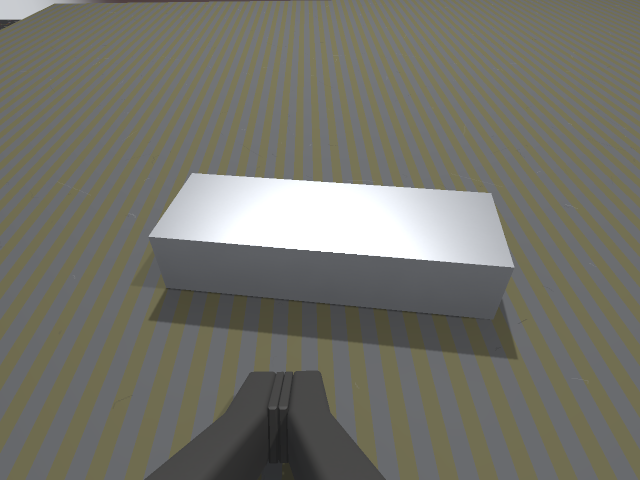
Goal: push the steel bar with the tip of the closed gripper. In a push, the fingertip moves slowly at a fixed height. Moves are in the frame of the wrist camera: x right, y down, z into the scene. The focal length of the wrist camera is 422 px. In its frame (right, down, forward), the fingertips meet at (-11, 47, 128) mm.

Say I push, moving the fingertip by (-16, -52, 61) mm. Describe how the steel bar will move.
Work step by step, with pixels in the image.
The push goes from (285, 394) to (261, 228).
In the image, it goes mostly up.
The center of mass is at (329, 240). Projected to the push's height, it's at (329, 249).
The push's line passes left of the center of mass.
Pushing up, left of the center of mass, turns it clockwise.
Answer: It slides, and turns clockwise by about 30° (seen from above).

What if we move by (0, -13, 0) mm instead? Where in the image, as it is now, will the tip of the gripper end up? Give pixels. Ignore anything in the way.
(285, 350)

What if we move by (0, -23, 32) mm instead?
(292, 302)
